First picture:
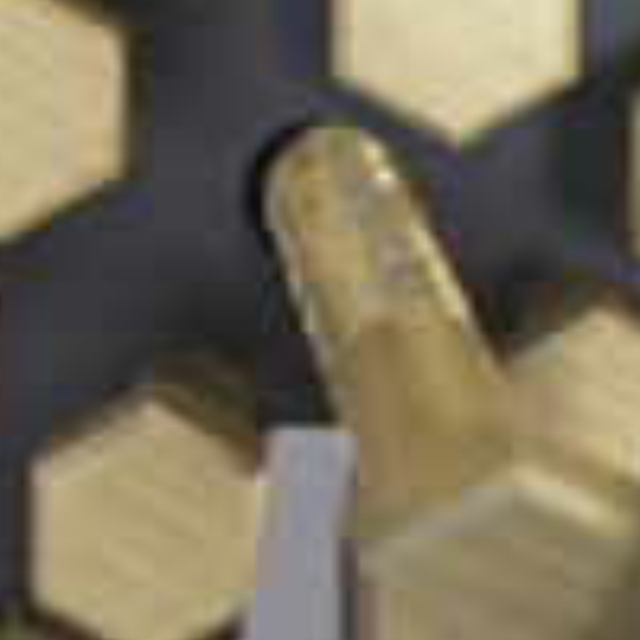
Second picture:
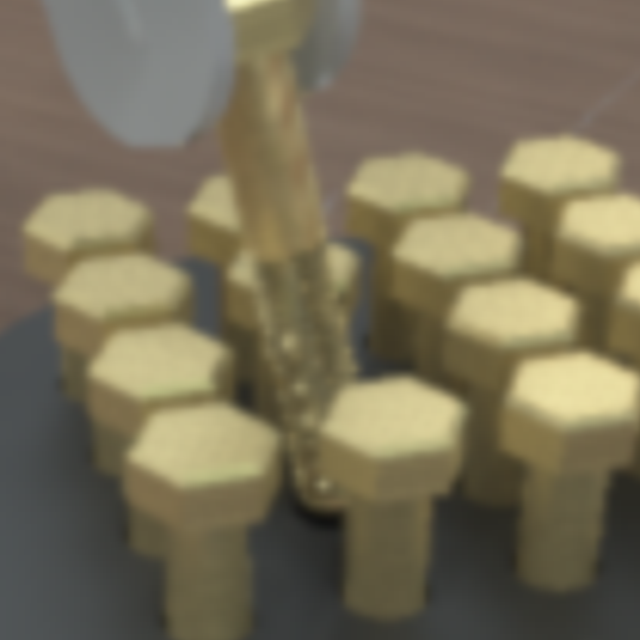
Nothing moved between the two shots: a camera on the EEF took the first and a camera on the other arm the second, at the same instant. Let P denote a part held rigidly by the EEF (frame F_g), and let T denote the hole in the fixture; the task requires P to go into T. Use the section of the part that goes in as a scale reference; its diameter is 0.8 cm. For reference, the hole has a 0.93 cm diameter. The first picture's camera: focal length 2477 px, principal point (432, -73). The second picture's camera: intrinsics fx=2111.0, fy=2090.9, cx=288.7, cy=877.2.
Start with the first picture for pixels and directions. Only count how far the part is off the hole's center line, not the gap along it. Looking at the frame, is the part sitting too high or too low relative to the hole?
Too high
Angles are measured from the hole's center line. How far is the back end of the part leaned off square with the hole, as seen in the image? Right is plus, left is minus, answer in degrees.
9.9°
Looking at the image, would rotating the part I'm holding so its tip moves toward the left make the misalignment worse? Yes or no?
Yes
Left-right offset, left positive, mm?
-1.0 mm
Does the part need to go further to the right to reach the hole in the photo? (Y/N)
N
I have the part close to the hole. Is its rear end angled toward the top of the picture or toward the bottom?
Bottom
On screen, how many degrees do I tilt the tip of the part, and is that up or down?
6.6°, down
